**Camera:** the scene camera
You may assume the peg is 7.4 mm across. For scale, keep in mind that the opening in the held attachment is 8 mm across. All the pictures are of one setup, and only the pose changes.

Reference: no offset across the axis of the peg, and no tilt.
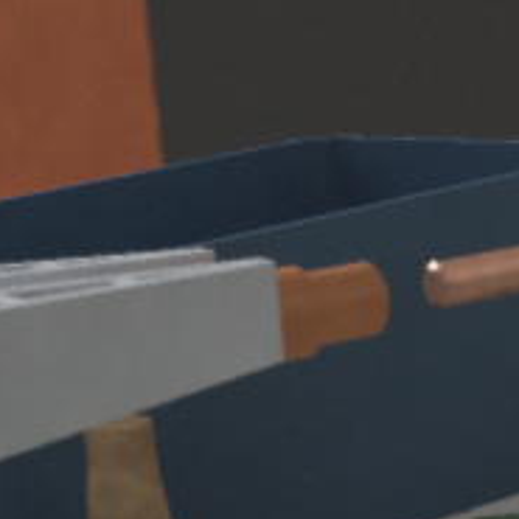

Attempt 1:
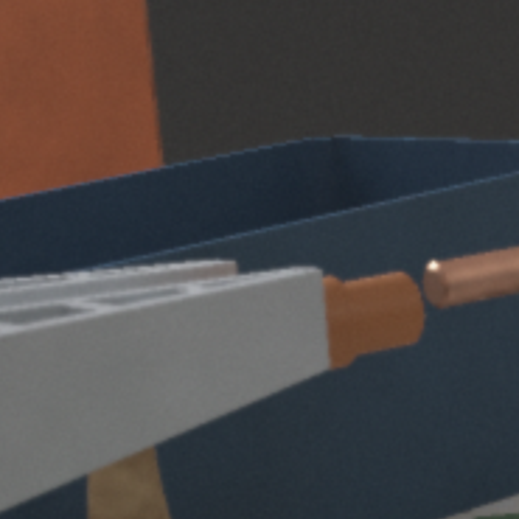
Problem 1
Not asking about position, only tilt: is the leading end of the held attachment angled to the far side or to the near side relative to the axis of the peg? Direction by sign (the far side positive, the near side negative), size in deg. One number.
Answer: 0

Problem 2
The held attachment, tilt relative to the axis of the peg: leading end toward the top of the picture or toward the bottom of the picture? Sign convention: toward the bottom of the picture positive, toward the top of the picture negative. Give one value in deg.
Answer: 0

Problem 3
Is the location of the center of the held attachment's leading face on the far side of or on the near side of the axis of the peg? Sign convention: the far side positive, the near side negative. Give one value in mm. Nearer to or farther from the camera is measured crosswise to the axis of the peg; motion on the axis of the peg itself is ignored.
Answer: -1.6

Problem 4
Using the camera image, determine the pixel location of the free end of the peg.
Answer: (432, 286)

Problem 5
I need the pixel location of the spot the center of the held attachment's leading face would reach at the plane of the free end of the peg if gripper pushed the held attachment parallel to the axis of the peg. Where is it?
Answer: (440, 301)

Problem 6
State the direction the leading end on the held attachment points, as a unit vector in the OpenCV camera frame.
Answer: [0.86, -0.22, 0.47]

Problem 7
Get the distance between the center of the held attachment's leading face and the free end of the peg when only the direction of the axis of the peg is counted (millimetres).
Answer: 6.7

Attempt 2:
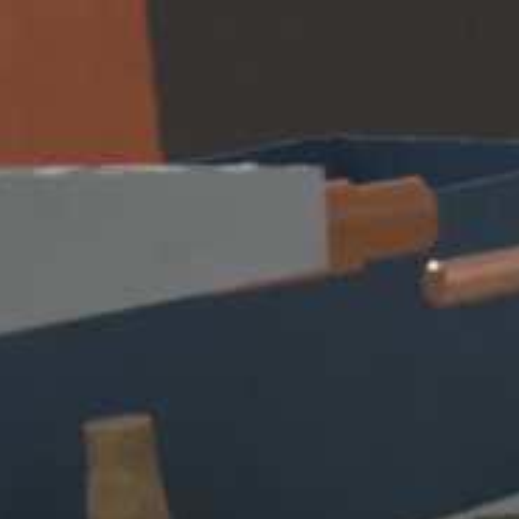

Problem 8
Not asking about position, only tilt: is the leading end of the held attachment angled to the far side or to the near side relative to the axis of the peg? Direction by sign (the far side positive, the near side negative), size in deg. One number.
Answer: -4

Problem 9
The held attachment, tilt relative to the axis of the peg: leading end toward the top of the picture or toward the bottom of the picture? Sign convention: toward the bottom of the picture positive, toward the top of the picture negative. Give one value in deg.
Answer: 1

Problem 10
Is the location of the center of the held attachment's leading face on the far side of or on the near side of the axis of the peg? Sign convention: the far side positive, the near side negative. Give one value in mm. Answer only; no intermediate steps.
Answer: -3.5

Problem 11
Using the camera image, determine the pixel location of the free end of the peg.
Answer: (432, 286)

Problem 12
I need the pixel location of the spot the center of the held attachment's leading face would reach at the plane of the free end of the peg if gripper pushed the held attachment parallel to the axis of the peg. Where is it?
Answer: (431, 211)

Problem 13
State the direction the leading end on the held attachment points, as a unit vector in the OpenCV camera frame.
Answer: [0.89, -0.21, 0.41]

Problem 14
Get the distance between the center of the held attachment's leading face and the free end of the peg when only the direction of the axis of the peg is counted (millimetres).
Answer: 1.9

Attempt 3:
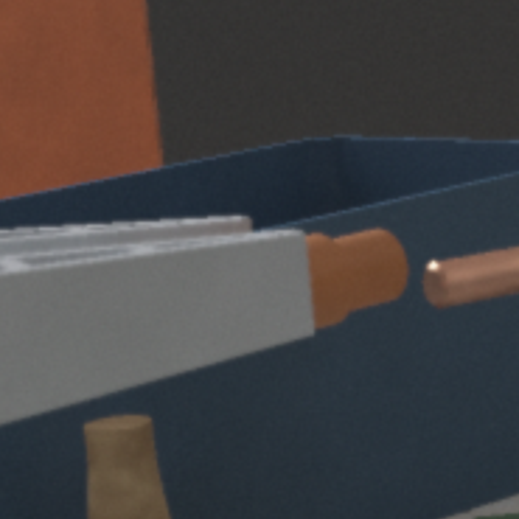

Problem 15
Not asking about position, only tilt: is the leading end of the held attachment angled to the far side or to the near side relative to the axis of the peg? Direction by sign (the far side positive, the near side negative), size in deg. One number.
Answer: 11

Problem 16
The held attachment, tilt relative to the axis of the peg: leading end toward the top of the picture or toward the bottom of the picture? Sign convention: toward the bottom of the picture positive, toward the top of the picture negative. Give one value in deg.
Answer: -2

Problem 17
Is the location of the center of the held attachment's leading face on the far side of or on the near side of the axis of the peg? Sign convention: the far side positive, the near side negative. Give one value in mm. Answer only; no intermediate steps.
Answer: -0.7

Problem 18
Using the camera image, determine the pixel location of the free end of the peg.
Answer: (432, 286)

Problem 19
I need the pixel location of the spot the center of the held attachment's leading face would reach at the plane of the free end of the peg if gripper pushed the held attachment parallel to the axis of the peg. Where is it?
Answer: (429, 256)

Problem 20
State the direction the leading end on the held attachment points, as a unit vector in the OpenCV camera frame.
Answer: [0.74, -0.26, 0.62]

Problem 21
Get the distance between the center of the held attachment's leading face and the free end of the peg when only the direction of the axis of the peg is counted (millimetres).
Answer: 8.7

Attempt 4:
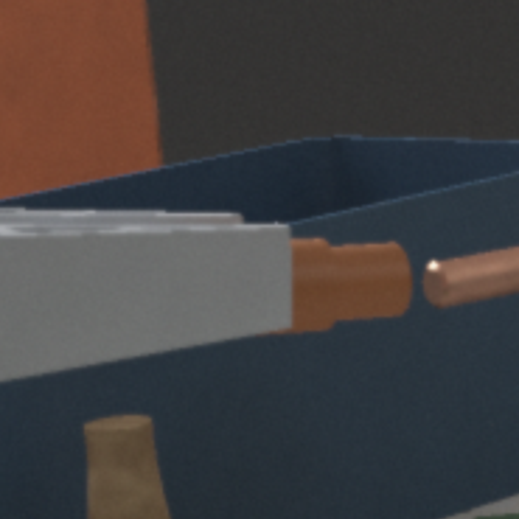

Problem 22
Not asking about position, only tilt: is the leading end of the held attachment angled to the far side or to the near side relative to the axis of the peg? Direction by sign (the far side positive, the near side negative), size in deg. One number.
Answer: -6

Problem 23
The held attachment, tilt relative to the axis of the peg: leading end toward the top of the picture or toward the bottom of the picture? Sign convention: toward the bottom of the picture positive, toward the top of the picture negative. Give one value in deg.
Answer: 6

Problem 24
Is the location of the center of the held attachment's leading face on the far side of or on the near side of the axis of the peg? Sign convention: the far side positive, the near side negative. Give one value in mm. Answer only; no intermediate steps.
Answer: -2.4

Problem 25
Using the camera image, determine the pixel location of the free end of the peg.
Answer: (432, 286)

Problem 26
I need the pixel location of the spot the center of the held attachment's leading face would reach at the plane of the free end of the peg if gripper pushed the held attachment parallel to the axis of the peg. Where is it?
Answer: (437, 271)

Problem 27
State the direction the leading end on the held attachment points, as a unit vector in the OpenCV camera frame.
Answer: [0.91, -0.11, 0.39]

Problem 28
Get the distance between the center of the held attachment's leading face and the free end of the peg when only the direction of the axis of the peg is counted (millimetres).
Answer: 7.8

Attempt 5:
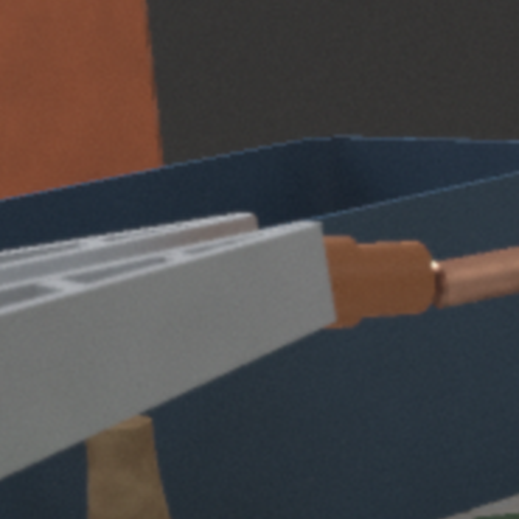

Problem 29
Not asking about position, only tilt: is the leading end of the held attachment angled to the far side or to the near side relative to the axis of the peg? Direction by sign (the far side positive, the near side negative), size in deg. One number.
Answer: -1

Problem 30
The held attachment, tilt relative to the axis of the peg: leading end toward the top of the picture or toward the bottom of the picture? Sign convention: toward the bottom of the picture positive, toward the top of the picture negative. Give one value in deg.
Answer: 6

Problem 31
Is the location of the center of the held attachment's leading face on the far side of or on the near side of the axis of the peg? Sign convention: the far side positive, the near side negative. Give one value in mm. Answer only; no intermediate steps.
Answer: -0.2

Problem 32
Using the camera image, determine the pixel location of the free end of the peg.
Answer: (432, 286)

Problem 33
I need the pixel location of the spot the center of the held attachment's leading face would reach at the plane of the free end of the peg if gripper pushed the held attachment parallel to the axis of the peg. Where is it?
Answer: (431, 274)

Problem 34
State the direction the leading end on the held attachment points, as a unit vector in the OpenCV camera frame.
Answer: [0.88, -0.12, 0.46]

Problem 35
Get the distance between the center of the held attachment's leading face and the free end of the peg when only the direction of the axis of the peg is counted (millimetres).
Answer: 2.6

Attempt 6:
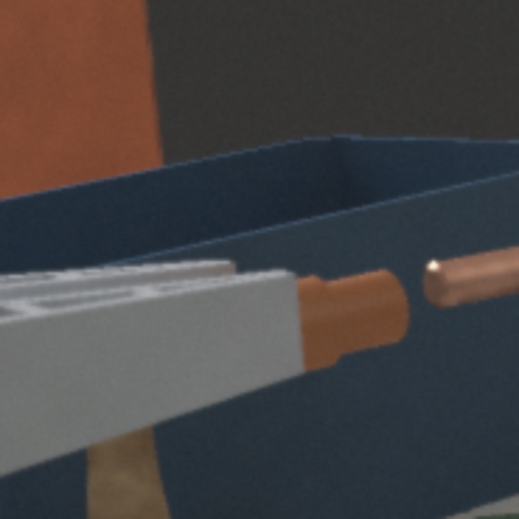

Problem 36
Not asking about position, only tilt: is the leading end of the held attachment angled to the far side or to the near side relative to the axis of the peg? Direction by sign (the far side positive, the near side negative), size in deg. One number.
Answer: -1

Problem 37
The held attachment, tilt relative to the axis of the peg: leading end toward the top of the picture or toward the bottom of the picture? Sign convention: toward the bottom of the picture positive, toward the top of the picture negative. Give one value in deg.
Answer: -1

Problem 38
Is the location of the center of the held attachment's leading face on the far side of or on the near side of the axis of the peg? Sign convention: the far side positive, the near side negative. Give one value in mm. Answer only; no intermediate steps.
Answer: 0.4

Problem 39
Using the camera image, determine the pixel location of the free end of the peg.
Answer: (432, 286)

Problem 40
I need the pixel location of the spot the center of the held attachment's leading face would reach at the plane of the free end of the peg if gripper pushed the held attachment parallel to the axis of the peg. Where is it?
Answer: (433, 297)

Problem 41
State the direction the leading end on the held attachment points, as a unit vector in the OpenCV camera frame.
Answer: [0.85, -0.25, 0.46]

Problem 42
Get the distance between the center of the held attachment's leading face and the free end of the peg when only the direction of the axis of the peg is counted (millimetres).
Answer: 8.3

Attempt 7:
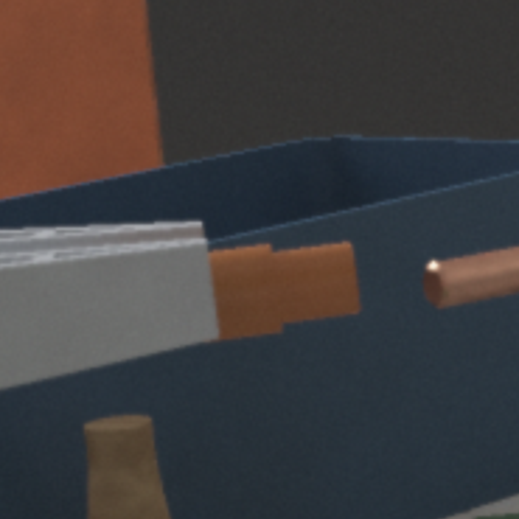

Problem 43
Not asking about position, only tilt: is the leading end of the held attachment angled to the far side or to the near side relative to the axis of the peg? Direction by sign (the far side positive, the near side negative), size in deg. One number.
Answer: -26

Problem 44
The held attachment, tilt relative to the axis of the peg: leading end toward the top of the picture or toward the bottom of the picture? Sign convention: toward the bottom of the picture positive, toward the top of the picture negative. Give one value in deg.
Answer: 3

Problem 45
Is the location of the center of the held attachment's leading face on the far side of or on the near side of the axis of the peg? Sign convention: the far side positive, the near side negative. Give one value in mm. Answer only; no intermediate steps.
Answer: 11.2

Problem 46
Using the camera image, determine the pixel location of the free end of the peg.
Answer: (432, 286)

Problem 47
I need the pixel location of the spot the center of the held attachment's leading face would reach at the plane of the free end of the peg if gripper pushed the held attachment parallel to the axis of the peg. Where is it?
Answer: (393, 270)

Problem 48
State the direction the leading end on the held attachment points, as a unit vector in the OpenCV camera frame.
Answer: [0.99, -0.14, 0.04]

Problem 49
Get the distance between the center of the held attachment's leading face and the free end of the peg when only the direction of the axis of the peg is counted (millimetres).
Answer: 7.5
